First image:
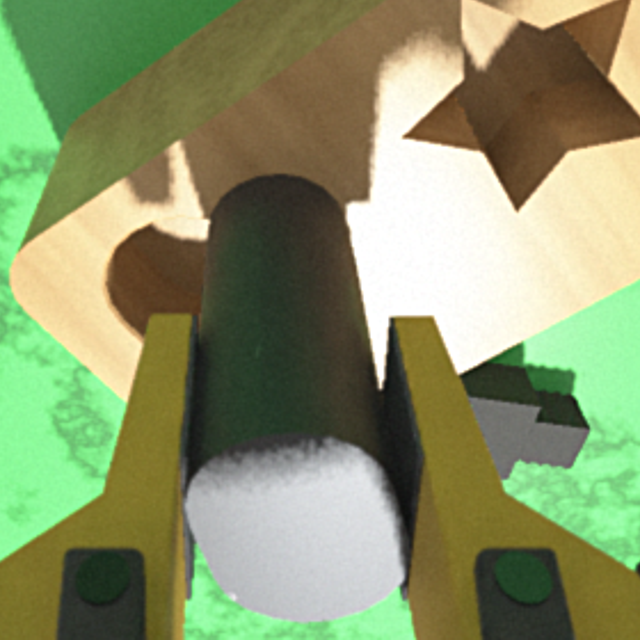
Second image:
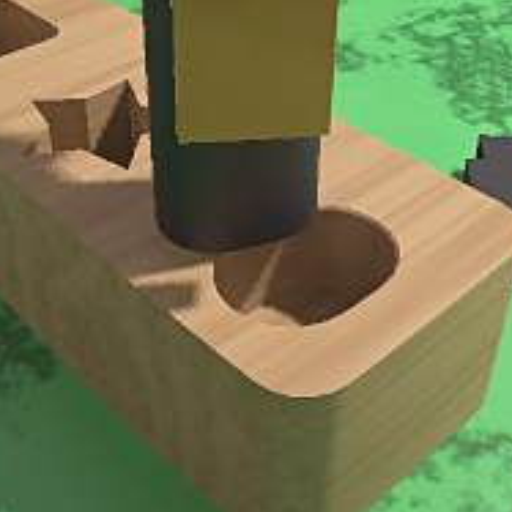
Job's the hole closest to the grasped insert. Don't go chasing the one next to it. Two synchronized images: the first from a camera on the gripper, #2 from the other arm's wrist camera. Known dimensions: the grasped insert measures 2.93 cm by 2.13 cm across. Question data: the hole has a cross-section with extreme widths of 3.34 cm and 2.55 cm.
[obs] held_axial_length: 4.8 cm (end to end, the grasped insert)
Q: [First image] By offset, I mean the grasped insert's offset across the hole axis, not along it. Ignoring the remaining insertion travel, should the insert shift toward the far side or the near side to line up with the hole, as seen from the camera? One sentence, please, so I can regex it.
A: It should shift toward the far side.
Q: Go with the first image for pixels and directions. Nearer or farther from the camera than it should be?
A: nearer
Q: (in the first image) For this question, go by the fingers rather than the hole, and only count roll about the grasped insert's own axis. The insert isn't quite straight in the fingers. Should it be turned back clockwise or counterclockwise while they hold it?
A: It should be turned back clockwise, 16 degrees.
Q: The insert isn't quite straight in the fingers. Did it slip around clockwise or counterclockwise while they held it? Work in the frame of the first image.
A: It slipped around counterclockwise, 16 degrees.
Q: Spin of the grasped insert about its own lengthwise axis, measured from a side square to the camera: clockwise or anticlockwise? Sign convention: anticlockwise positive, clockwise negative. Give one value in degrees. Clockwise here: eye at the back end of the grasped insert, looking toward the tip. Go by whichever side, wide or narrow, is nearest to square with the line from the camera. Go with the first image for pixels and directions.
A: +12
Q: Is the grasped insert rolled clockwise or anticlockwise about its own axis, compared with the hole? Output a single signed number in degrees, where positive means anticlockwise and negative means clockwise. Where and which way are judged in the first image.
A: -21
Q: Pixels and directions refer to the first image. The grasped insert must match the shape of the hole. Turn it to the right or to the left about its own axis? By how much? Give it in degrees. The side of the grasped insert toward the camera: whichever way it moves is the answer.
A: Left, 21°
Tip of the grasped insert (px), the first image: (284, 254)
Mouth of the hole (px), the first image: (200, 301)
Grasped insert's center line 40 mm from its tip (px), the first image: (296, 469)
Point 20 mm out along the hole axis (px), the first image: (192, 395)
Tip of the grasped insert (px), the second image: (236, 210)
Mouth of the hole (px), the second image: (306, 260)
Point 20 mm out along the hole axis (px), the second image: (311, 161)
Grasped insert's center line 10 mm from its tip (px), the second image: (236, 163)
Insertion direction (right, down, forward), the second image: [-0.01, 0.86, 0.50]
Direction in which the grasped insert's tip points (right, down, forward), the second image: [-0.01, 0.87, 0.50]
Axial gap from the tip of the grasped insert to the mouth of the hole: 1 mm
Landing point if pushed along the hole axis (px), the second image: (237, 216)
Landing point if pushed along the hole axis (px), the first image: (283, 248)
